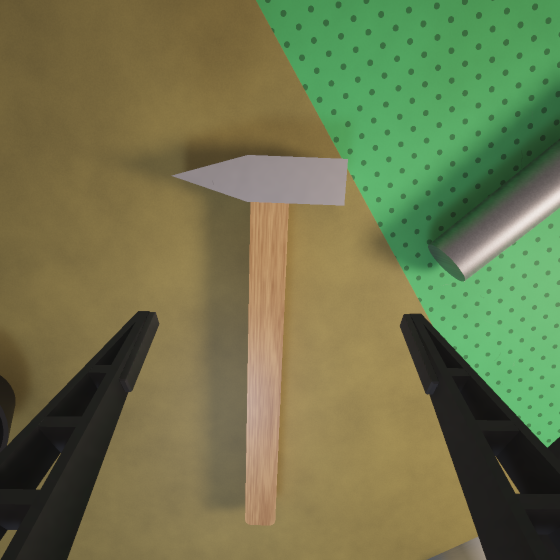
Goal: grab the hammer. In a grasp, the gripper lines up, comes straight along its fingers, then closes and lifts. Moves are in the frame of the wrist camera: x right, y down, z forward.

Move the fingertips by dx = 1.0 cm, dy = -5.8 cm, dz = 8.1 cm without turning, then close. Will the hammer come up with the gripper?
Yes

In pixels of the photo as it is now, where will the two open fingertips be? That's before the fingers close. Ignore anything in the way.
(222, 209) and (369, 211)
